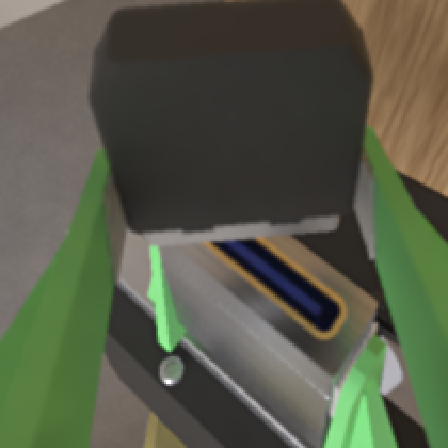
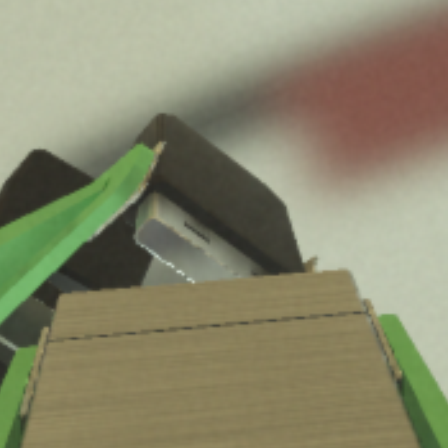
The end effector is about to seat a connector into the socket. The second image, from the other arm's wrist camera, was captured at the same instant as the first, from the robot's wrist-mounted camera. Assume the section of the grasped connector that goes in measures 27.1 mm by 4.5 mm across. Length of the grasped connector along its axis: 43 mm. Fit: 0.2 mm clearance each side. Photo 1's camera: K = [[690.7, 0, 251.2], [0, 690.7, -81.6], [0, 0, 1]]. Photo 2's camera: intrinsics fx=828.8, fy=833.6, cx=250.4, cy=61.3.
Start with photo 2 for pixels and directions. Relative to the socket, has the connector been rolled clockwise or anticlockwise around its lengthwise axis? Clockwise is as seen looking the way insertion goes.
anticlockwise
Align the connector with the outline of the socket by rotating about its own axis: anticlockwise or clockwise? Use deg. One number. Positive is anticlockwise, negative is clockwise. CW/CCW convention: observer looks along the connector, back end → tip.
-43
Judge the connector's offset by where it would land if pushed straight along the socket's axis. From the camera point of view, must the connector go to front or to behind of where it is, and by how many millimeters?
To front, 1.2 mm
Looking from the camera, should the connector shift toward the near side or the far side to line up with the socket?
Near side
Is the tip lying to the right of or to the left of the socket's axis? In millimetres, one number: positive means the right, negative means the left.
+2.0
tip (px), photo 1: (242, 223)
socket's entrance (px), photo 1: (259, 262)
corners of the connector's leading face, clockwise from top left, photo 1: (146, 216), (334, 199), (340, 230), (145, 248)
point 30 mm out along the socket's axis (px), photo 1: (255, 157)
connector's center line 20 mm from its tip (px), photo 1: (236, 147)
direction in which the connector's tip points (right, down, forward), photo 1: [0.02, 0.75, 0.66]
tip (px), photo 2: (221, 283)
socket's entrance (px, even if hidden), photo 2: (209, 327)
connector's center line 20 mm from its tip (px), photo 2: (215, 218)
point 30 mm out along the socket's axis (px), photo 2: (202, 218)
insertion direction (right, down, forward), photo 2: [0.09, 0.25, -0.97]
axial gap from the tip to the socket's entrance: 12.0 mm
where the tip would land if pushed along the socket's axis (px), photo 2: (226, 334)
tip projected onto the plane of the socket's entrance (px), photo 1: (244, 260)
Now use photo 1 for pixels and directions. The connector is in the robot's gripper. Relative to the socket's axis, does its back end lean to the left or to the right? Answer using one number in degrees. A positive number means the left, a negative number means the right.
0
